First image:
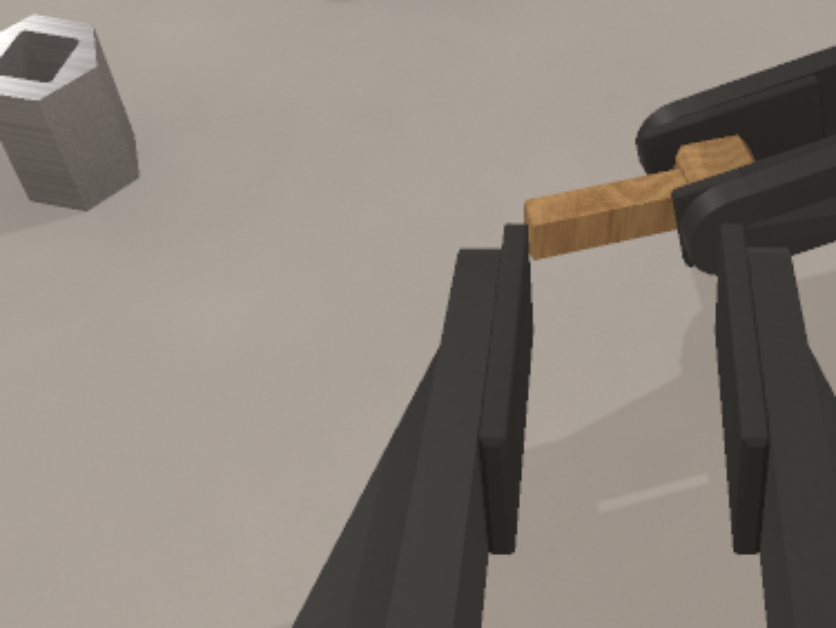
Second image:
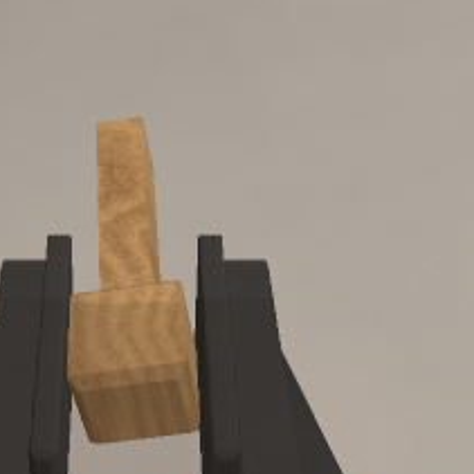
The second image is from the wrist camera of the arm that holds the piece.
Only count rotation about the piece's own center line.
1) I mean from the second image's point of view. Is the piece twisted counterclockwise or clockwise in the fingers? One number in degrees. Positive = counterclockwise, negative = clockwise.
10

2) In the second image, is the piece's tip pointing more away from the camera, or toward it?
Away
